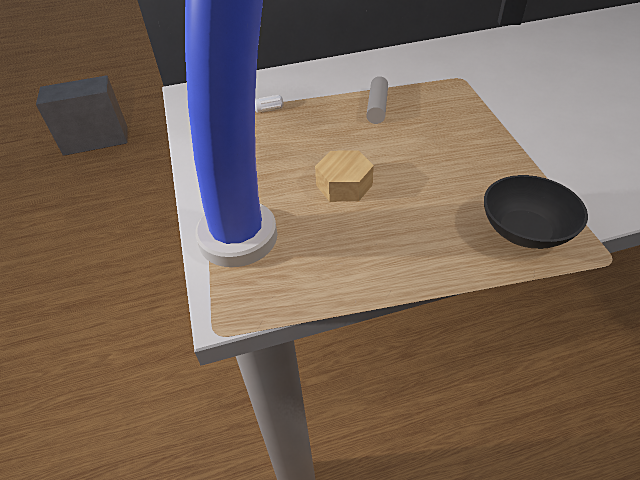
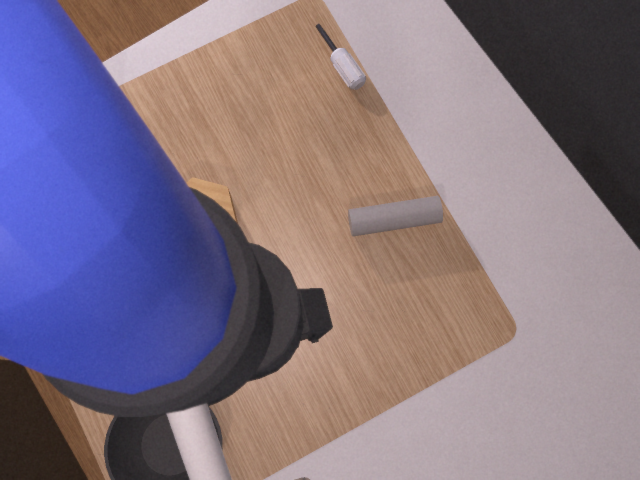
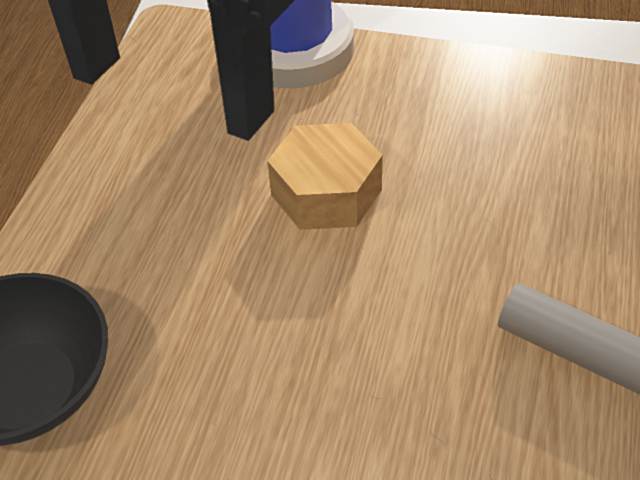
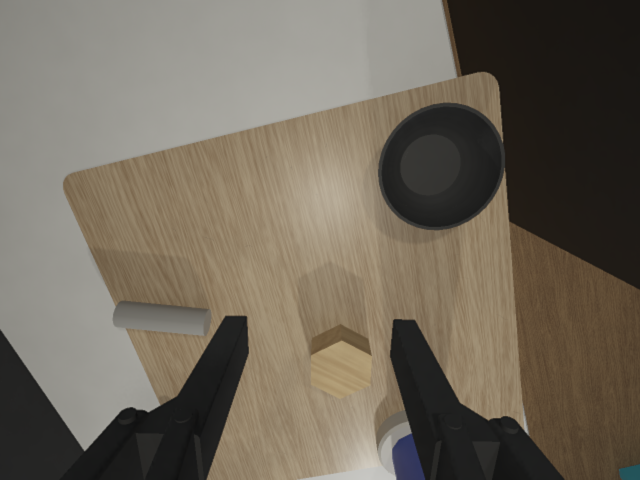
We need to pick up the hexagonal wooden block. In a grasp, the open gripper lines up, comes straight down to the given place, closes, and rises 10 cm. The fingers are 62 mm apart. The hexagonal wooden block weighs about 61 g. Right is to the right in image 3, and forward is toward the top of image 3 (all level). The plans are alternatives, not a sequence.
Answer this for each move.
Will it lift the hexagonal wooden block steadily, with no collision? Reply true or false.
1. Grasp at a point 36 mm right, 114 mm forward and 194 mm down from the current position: false
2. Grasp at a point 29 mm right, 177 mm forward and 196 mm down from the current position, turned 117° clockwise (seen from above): false
